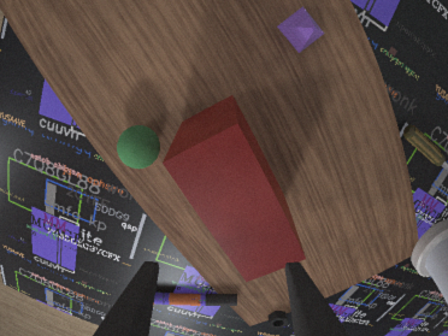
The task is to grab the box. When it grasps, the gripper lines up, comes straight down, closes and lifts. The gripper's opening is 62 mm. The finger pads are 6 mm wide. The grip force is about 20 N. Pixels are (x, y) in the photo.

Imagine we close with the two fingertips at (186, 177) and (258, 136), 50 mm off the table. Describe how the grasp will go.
It's held firmly, and lifts cleanly.
